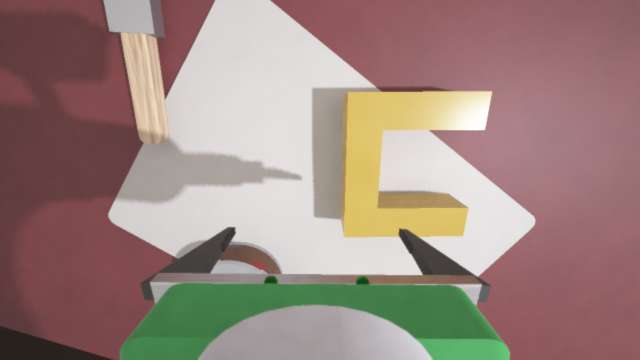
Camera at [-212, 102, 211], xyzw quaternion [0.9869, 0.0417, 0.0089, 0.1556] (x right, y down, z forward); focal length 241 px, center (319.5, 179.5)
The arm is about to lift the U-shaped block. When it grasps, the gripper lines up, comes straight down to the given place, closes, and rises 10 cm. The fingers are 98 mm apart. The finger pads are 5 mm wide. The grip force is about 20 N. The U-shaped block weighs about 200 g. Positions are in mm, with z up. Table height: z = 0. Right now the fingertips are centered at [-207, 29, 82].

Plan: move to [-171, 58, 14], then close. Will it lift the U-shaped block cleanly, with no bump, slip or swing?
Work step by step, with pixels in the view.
Open fingertips: [304, 161] and [421, 162]
Their height above the table: 14 mm
Way in: clear.
The fingers overlap it by 19 mm from their tips.
Width at the pads: 26 mm
Once gripped, the pads press on it head-on.
Weight: about 200 g
Center of mass: [393, 166], 30 mm horizontally from the middle of where it's gripped
The pads can hold that.
Answer: Yes
